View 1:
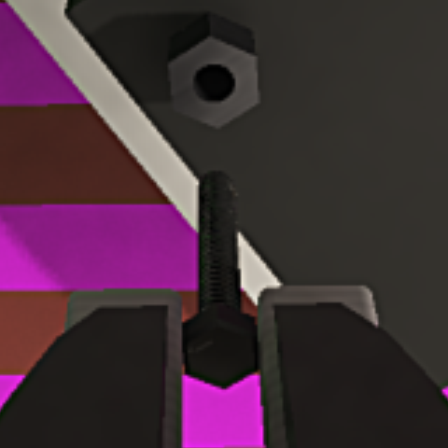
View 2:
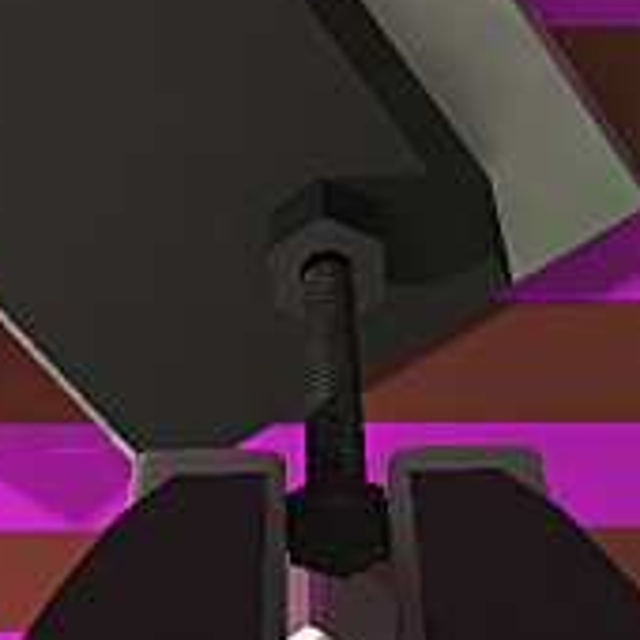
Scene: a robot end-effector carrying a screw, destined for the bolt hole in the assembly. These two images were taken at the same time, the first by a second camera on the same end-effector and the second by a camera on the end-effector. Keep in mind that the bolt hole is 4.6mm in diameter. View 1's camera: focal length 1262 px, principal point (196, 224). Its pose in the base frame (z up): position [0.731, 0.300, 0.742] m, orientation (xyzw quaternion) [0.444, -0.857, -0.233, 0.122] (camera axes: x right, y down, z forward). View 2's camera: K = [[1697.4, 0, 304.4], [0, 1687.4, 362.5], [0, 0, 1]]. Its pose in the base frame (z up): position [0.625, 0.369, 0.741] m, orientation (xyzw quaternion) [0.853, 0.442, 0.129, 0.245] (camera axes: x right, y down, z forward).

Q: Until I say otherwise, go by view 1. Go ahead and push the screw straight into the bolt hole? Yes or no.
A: No. Shift the screw 6 mm closer to the camera. Then guide it straight in.
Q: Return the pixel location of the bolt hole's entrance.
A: (214, 83)
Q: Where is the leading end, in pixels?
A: (216, 186)
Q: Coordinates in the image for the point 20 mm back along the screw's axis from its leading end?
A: (219, 288)
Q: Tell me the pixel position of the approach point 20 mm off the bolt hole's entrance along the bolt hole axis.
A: (216, 169)
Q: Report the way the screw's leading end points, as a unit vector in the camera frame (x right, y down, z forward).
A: [0.00, -0.48, 0.88]
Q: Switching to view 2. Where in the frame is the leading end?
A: (329, 283)
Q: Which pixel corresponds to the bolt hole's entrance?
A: (327, 274)
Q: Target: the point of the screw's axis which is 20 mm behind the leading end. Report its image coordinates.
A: (335, 439)
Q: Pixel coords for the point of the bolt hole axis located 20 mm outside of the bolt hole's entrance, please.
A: (332, 405)
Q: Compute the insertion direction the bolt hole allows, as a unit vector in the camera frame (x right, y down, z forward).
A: [0.00, -0.53, 0.85]
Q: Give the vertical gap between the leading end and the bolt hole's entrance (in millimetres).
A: 12
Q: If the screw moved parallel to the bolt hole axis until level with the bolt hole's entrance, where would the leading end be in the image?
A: (326, 209)
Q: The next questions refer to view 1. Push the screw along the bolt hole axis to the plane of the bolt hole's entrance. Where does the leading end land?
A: (214, 133)
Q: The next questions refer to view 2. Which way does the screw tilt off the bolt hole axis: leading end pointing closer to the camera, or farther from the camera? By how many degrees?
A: 2 degrees closer
